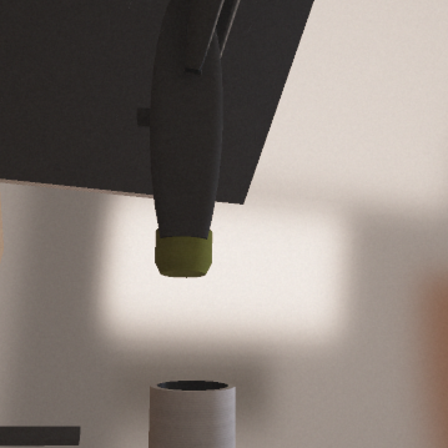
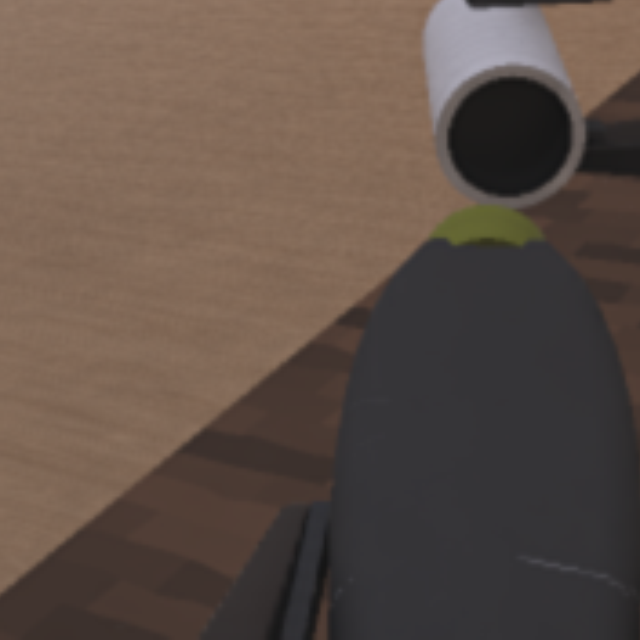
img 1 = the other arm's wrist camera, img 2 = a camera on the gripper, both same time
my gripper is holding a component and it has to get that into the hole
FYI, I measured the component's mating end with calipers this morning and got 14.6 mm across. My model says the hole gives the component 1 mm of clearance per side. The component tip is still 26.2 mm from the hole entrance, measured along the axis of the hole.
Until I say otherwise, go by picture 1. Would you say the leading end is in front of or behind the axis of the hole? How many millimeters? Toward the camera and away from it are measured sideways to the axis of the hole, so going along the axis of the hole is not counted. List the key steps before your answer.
Picture 1: leading end at [183, 274], hole at [192, 385]
Picture 2: leading end at [486, 254], hole at [510, 137]
Let g be the gap along the axis, d the offset away from picture 1's camera, and s the offset to the right in picture 1
s ≈ -2.7 mm
In picture 1 it looks 26.7 mm out along the axis: 0.99 g + 0.13 d = 26.7
In picture 2 it looks -5.9 mm across the axis (right is positive): -0.96 d + 0.27 s = -5.9
Solving: g = 26.3 mm, d = 5.4 mm
Answer: 5.4 mm behind
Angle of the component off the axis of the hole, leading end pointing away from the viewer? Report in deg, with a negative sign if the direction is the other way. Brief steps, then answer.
If it were straight, the component would be seen about 95° from end-on
It's seen about 100° from end-on
Its rear end leans 100 - 95 = 5° away from the viewer, so its leading end points toward the viewer
Answer: -5
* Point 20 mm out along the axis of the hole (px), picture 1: [193, 298]
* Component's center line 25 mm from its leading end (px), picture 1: [185, 180]
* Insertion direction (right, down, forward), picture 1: [-0.01, 0.99, -0.16]
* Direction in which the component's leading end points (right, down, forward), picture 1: [-0.01, 0.97, -0.24]
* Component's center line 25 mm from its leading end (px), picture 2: [486, 378]
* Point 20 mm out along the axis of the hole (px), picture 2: [528, 205]
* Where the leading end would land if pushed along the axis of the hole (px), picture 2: [469, 157]
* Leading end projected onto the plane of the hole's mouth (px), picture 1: [181, 382]
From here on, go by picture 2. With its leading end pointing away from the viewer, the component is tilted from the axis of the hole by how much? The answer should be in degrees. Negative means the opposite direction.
1
